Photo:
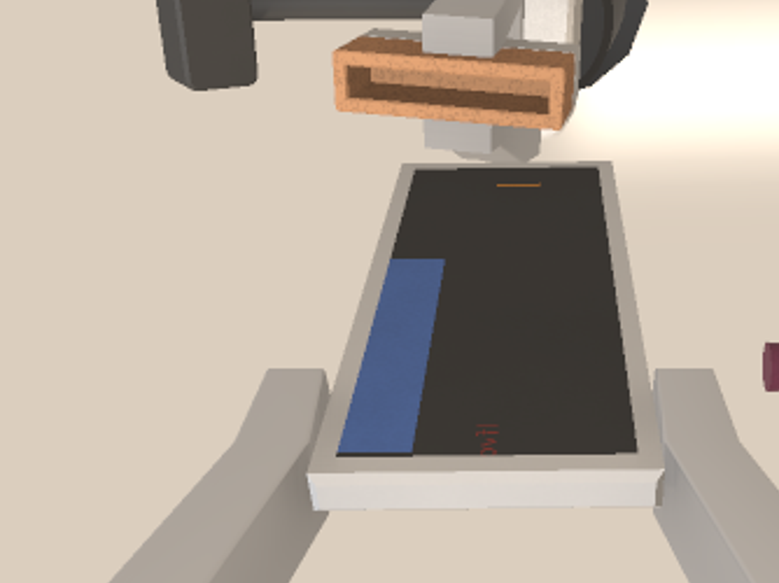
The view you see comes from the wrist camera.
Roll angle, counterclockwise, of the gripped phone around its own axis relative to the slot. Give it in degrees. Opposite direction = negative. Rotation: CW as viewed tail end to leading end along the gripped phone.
3
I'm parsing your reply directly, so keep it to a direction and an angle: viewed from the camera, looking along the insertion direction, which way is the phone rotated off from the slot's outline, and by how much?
counterclockwise 3°
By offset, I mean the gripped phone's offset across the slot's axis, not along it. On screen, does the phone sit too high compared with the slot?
No
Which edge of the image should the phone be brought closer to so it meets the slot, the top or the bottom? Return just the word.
top
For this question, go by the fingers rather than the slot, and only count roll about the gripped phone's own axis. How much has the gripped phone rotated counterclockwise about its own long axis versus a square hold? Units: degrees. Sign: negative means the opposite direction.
1
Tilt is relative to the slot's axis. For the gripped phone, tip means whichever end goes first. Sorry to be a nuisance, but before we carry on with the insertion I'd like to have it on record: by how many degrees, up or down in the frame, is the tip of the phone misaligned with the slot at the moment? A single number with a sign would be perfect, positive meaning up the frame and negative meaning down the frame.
+5°
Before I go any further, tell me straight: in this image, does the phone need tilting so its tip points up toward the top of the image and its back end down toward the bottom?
No
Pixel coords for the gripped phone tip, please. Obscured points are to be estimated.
(507,174)
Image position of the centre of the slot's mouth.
(447,90)
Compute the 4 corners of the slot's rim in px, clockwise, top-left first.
(346,66), (550,82), (548,115), (348,98)
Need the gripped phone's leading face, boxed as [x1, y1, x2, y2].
[408, 164, 606, 184]
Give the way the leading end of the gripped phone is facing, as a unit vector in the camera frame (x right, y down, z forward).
[0.00, -0.58, 0.81]
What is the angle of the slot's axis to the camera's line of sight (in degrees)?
18 degrees
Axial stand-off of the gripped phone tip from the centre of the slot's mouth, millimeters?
13 mm
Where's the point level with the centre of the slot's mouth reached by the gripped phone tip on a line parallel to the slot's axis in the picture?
(516,159)
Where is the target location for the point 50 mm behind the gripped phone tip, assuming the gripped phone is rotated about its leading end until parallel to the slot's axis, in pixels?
(463,245)
